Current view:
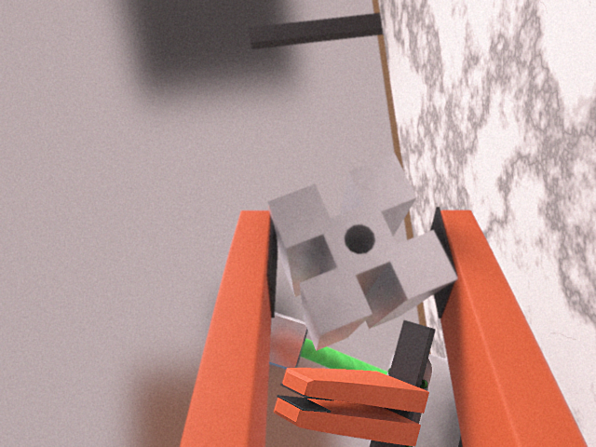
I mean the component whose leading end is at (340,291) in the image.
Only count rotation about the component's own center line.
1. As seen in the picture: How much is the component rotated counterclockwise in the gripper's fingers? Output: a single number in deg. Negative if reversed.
22
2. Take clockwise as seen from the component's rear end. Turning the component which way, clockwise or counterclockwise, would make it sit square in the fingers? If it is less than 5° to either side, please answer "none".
Clockwise
